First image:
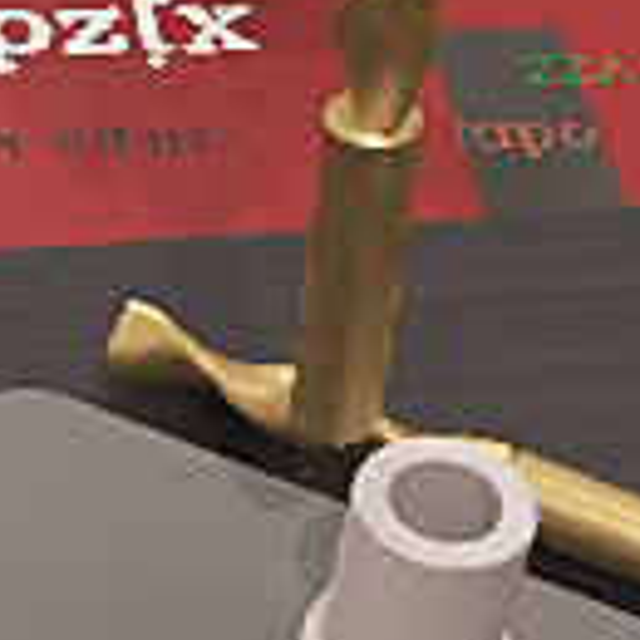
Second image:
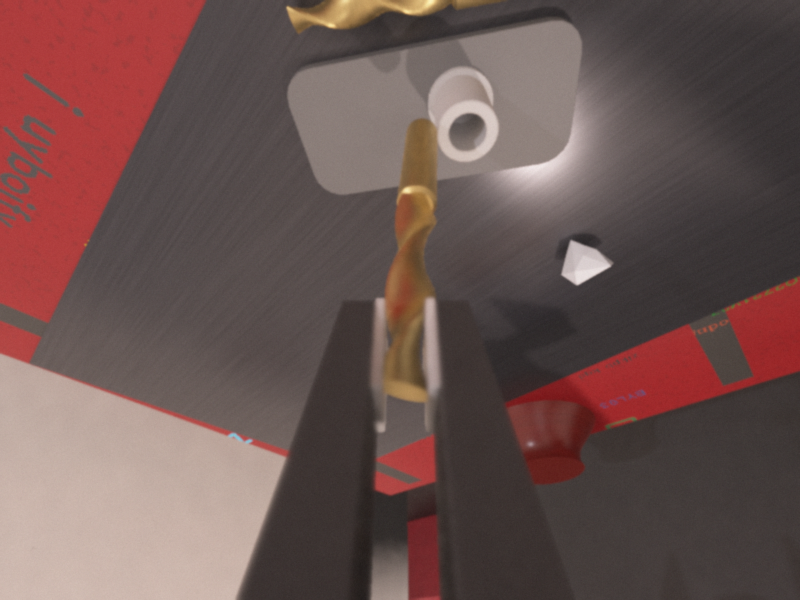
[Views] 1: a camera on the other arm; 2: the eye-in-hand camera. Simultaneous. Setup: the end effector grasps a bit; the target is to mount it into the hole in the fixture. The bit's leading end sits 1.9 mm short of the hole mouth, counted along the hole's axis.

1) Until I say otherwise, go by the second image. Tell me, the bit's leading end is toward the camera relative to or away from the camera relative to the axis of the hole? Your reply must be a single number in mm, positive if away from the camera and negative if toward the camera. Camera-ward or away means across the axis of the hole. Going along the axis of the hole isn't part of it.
-4
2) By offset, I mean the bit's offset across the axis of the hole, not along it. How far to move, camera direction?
4 mm away from the camera.
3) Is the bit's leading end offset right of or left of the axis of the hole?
left
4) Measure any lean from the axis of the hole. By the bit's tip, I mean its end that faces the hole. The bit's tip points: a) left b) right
b
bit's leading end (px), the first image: (333, 420)
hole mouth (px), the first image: (445, 499)
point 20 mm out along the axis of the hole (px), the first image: (479, 368)
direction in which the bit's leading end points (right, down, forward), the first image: [0.04, 0.73, 0.68]
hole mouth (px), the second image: (467, 133)
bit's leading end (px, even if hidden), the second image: (421, 132)
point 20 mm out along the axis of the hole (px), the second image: (475, 161)
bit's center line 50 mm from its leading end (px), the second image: (415, 221)
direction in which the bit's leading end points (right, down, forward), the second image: [0.06, -0.73, 0.69]
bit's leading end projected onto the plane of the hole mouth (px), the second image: (421, 130)
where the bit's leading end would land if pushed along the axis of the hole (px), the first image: (331, 432)
